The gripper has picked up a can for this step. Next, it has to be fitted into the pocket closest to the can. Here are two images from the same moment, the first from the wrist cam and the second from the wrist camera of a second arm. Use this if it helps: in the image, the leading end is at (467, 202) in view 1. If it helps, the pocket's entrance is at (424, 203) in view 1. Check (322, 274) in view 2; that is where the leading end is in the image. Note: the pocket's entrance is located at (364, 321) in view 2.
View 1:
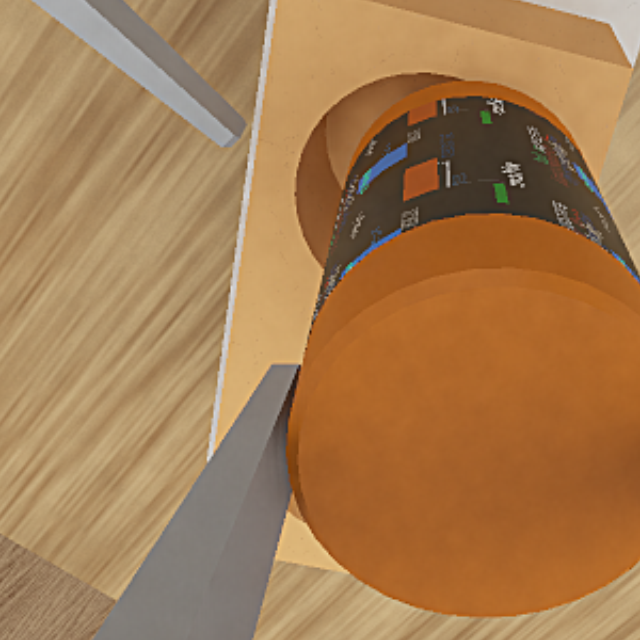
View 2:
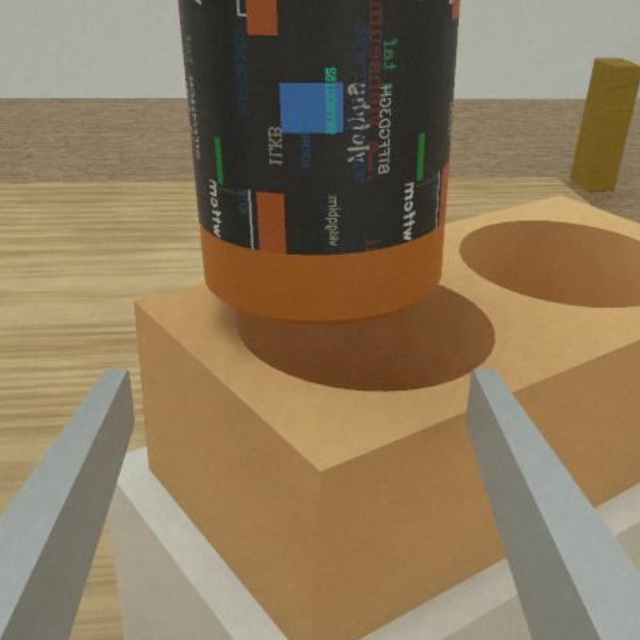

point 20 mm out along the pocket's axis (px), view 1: (420, 230)
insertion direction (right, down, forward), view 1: [0.00, -0.49, 0.87]
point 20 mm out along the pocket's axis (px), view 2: (370, 254)
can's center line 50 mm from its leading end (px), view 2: (319, 83)
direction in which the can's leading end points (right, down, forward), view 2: [0.03, 0.86, 0.50]
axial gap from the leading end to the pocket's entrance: 12 mm
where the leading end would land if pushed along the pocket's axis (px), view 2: (320, 312)
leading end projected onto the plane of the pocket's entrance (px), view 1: (468, 187)
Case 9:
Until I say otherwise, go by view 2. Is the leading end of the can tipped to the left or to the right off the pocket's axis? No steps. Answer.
right
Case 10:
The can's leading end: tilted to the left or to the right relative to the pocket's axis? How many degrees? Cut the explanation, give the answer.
right, 3 degrees
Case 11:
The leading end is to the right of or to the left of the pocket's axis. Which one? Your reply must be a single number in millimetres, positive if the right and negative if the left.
-12
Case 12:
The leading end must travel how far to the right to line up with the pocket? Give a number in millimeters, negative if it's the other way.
12
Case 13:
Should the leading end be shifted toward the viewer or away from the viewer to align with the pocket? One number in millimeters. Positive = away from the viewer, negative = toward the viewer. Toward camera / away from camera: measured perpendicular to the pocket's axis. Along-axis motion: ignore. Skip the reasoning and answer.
-4
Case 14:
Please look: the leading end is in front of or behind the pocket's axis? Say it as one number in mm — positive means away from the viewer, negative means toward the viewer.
4
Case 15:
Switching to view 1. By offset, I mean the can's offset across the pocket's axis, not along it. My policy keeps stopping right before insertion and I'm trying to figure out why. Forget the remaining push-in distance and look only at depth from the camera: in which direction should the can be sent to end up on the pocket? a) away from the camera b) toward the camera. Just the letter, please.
a
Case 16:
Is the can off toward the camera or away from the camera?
toward the camera
